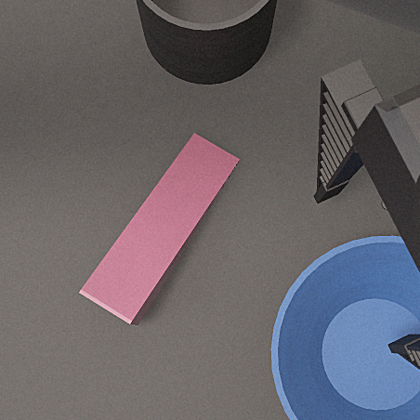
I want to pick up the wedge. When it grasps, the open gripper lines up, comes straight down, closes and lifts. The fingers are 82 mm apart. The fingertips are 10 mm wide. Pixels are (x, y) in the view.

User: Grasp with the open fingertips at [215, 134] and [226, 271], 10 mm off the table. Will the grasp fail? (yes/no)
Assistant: yes
